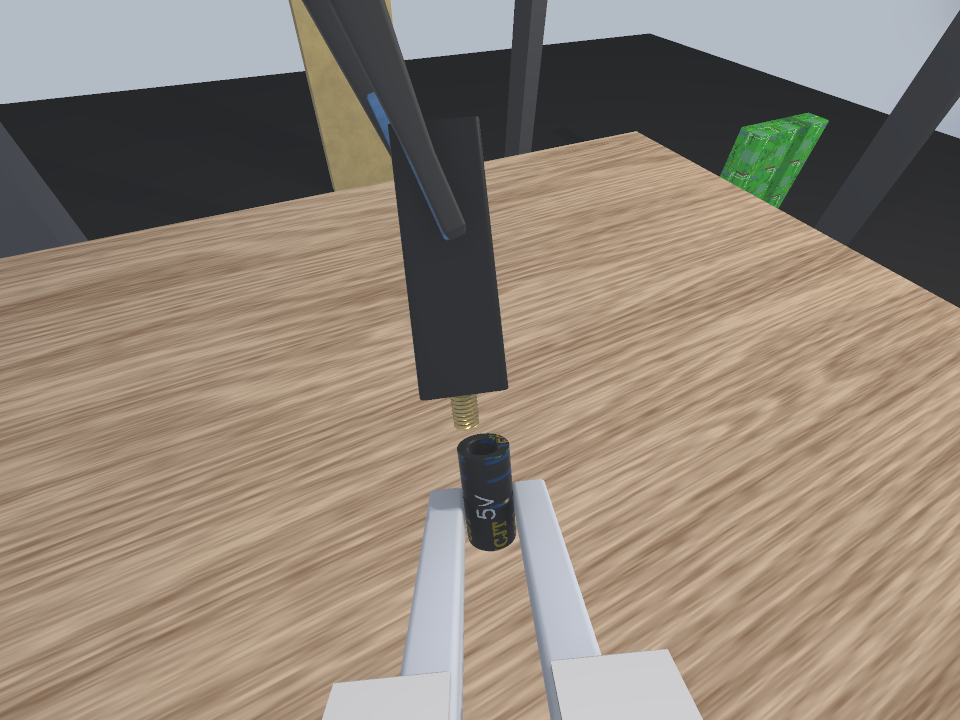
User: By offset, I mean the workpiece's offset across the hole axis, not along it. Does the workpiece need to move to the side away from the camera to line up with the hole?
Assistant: No
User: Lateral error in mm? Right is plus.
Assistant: -4.2 mm
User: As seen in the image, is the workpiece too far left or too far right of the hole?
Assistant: Too far left
